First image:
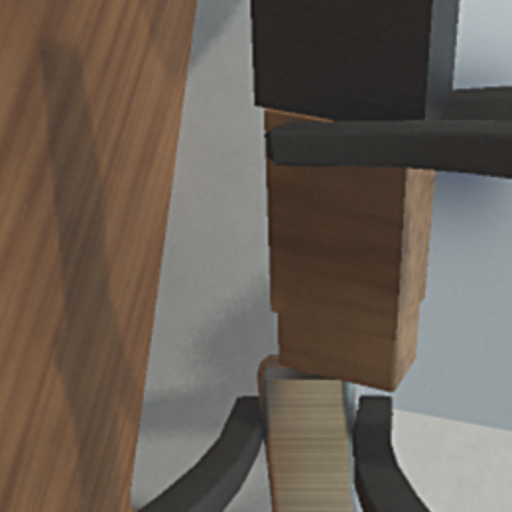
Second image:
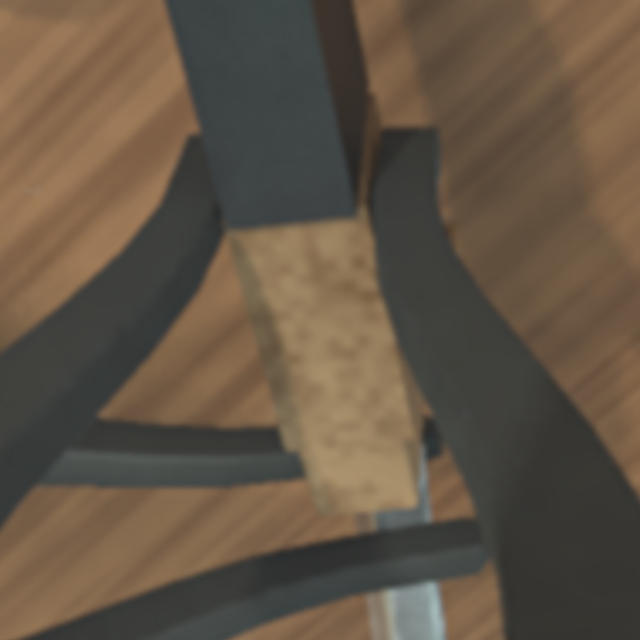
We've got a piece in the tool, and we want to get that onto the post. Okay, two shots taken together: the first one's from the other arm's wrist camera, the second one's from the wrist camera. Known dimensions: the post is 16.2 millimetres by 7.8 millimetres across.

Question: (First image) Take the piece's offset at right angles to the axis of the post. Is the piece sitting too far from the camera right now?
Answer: No
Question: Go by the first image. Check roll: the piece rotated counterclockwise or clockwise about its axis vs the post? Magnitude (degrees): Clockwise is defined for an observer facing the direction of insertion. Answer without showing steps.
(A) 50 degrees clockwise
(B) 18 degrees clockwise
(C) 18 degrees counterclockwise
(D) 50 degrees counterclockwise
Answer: B
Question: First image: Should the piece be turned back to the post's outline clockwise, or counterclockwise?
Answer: counterclockwise
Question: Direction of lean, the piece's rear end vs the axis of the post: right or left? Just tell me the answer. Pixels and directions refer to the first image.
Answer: Right
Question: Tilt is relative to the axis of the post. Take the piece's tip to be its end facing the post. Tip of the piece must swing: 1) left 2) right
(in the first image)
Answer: 2
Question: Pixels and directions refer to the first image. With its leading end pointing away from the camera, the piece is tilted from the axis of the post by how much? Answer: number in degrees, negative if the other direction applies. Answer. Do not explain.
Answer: 5
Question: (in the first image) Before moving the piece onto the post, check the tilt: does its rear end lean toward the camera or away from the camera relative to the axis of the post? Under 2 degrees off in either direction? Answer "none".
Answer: Toward
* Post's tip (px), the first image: [304, 360]
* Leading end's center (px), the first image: [348, 361]
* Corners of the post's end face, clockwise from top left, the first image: [268, 354], [344, 353], [342, 367], [264, 367]
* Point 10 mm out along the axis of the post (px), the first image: [300, 307]
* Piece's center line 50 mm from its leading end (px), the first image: [355, 57]
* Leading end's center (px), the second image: [372, 448]
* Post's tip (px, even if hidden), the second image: [378, 414]
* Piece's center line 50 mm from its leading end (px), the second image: [290, 98]
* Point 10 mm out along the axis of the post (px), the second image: [369, 349]
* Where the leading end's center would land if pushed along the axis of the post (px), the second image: [373, 457]
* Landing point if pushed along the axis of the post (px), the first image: [348, 367]
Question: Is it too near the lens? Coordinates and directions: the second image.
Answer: Yes
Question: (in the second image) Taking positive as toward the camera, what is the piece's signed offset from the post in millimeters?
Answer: +8 mm
